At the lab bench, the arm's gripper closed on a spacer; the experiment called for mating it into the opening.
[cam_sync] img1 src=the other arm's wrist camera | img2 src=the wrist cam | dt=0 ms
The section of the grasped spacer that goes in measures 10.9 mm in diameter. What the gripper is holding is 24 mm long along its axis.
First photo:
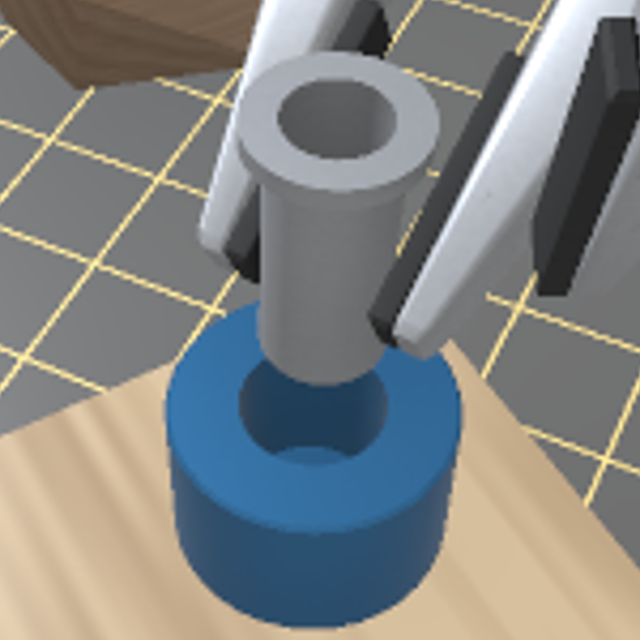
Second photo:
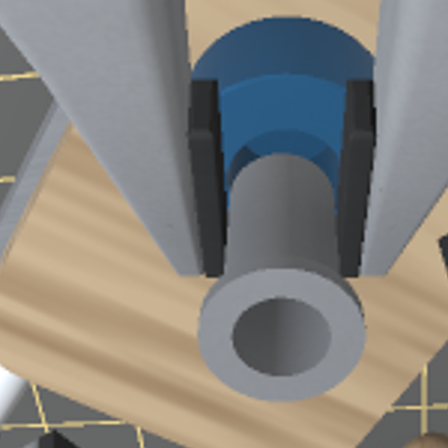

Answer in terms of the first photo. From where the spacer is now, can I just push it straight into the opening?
No. Move the spacer 2.0 mm closer to the camera. Then guide it straight in.
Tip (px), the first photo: (322, 334)
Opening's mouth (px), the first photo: (313, 403)
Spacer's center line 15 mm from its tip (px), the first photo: (331, 207)
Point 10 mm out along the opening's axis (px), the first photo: (315, 330)
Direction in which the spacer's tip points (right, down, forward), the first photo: [0.00, 0.62, 0.79]
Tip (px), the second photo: (281, 199)
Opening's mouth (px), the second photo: (286, 181)
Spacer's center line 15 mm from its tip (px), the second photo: (281, 279)
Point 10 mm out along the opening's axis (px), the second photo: (285, 230)
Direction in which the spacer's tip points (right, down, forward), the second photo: [0.00, -0.61, 0.79]
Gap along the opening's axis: 7.2 mm
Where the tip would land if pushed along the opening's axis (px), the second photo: (282, 165)
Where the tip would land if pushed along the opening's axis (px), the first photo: (320, 385)
